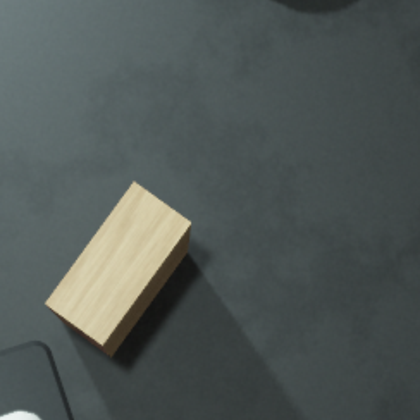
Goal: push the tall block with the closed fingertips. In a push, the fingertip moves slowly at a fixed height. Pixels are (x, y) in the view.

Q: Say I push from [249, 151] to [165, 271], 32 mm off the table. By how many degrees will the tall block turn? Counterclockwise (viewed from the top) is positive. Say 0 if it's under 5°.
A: -21
